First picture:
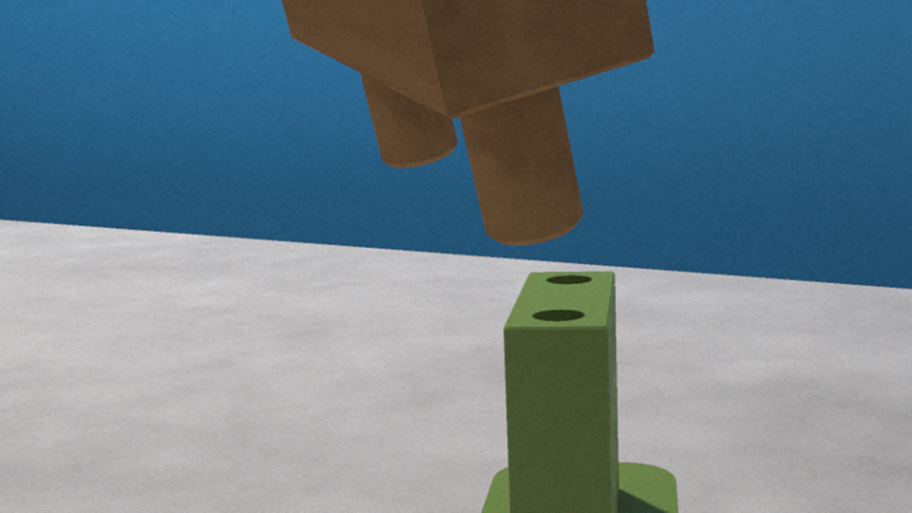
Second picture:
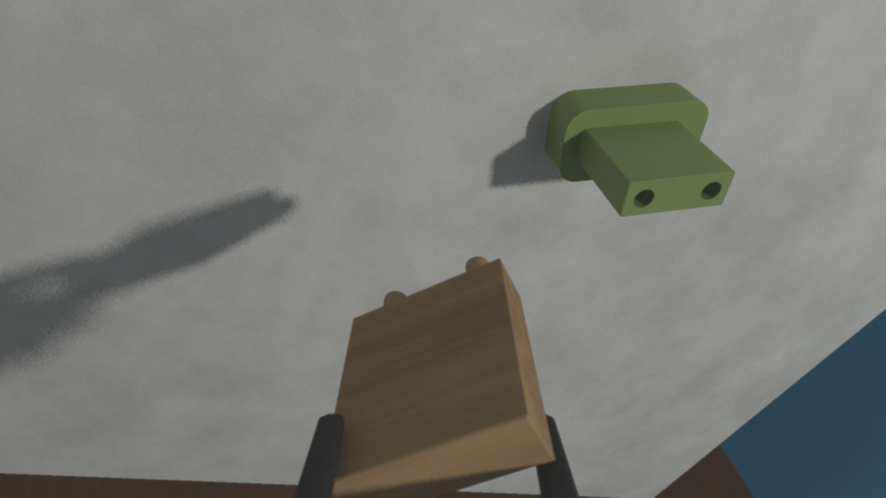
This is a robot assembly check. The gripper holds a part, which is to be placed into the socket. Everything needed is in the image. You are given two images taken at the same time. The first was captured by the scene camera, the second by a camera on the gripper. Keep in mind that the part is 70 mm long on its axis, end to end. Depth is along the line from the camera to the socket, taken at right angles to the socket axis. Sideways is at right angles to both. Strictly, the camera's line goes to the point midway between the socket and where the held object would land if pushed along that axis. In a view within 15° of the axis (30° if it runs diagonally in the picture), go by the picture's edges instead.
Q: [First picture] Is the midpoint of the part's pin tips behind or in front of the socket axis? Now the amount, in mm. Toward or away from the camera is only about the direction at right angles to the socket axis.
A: In front, 102.7 mm
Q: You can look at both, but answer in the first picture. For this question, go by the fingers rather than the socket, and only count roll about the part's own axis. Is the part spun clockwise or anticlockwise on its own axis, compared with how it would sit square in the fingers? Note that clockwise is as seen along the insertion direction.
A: Anticlockwise
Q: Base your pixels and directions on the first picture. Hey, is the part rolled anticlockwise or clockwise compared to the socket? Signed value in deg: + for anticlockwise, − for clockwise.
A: +26.8
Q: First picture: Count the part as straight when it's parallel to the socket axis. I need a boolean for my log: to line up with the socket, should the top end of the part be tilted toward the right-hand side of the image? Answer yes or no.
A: yes
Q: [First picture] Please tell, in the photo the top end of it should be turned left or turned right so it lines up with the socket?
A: right
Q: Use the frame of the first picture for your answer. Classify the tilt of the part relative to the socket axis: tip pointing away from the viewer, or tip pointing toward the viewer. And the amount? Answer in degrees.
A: Away, 11.1 deg
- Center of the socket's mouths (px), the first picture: (564, 296)
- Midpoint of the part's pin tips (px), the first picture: (471, 188)
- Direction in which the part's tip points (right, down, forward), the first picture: [0.22, 0.91, 0.34]
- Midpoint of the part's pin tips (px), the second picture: (435, 282)
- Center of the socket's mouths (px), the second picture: (677, 194)
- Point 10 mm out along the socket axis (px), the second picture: (691, 209)
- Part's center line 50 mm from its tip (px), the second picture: (435, 401)
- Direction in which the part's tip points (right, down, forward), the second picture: [0.00, -0.53, 0.85]
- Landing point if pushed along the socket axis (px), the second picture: (417, 222)
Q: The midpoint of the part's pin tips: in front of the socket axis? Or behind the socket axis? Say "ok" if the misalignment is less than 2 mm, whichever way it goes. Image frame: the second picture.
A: In front
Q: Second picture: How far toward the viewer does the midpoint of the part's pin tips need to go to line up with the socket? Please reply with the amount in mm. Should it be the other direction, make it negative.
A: -56.6
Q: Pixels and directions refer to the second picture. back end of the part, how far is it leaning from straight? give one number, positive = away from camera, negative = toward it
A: -13.7°
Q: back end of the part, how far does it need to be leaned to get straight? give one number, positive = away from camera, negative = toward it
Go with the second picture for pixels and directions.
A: +13.7°
